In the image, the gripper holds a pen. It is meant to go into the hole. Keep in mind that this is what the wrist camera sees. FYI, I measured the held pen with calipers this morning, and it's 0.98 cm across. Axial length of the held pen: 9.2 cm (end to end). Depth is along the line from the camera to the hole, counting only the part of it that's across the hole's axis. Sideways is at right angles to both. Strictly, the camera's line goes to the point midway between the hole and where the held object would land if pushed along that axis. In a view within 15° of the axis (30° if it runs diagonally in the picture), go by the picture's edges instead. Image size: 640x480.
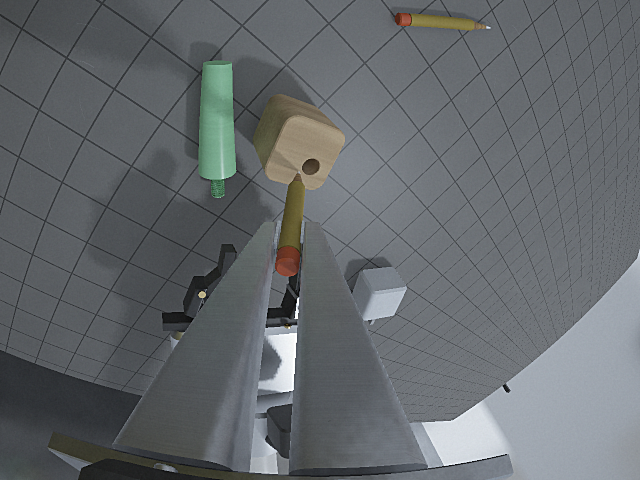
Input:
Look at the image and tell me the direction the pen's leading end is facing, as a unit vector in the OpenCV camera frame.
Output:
[0.00, -0.59, 0.81]
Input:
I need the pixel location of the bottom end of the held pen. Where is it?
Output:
(298, 171)
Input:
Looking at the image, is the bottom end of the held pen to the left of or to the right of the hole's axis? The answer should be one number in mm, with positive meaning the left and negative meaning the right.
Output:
7.9
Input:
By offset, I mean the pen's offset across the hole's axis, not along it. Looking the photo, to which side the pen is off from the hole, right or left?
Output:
Left
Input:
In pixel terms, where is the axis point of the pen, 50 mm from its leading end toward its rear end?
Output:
(293, 213)
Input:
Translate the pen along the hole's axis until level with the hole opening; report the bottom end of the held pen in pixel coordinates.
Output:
(298, 171)
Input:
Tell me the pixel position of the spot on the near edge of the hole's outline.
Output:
(306, 160)
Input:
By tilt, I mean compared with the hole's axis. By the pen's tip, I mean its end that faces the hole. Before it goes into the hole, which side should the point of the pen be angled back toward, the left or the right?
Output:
It should be angled back toward the left.
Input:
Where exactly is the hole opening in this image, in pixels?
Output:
(311, 167)
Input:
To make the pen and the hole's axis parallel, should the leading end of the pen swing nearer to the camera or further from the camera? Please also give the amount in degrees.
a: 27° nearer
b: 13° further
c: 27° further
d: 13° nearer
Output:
d
